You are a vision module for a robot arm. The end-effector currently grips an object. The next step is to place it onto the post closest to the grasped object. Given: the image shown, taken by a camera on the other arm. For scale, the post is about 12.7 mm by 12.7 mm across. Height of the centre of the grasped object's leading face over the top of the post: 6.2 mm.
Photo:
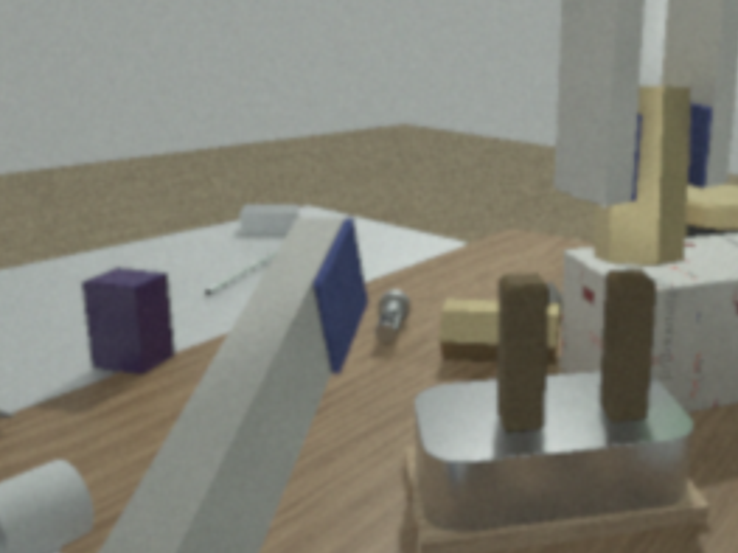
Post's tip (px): (631, 273)
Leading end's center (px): (638, 259)
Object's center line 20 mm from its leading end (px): (640, 190)
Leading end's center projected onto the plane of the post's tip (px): (637, 279)
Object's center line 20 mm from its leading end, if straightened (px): (642, 192)
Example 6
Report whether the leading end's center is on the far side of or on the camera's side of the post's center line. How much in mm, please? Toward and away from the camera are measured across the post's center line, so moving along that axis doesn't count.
Can't tell exactly from this view: somewhere between 9.0 mm to the camera's side and 3.0 mm to the far side. I'd look again from closer, or from another side.
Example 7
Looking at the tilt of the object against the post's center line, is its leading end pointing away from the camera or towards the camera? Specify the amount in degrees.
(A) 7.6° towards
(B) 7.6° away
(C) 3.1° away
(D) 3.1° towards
A
